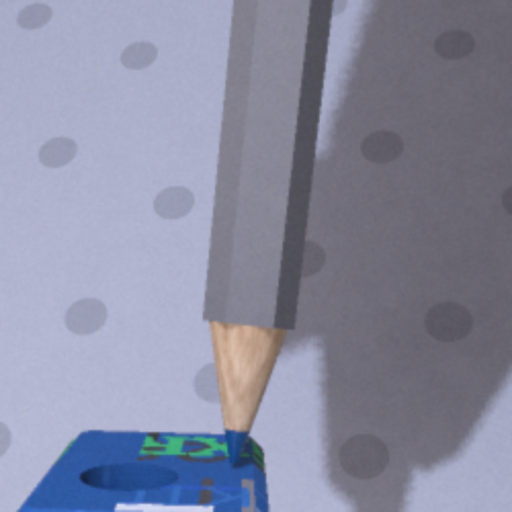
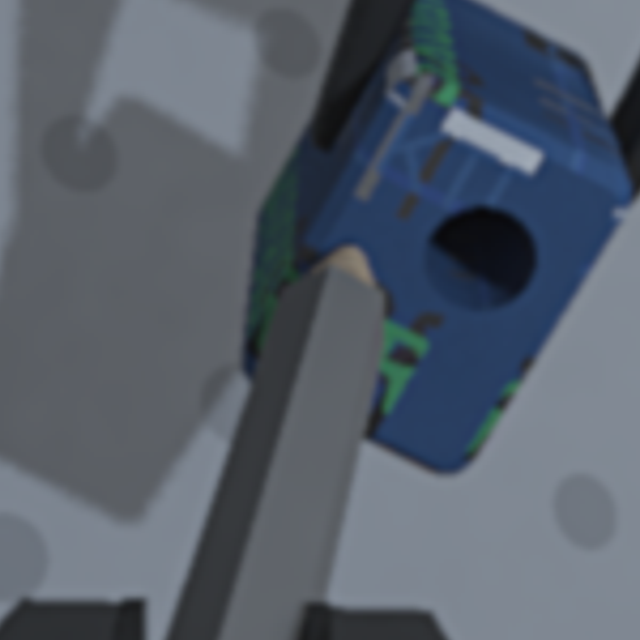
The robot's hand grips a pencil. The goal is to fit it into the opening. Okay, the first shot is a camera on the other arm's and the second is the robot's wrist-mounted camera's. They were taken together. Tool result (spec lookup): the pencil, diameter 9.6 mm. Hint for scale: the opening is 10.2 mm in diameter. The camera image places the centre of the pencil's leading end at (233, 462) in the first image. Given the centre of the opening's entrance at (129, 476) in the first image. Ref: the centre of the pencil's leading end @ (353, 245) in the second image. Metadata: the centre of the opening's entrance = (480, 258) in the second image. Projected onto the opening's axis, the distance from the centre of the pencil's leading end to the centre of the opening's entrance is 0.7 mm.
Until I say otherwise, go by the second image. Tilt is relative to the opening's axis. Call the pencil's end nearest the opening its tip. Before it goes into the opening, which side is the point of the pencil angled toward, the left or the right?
It's angled toward the right.

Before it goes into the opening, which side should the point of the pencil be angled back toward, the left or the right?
It should be angled back toward the left.

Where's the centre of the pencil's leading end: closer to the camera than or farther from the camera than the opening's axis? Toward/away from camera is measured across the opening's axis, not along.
closer

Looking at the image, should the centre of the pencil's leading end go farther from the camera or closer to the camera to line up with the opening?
farther

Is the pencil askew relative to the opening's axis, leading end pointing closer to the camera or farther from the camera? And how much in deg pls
closer, 2.2°

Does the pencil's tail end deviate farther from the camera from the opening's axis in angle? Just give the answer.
yes
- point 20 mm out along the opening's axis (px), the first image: (127, 276)
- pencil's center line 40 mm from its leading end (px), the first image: (276, 62)
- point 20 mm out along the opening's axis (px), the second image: (493, 350)
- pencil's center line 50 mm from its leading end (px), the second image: (270, 541)
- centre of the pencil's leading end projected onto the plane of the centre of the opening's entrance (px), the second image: (353, 242)
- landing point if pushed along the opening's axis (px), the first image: (233, 468)
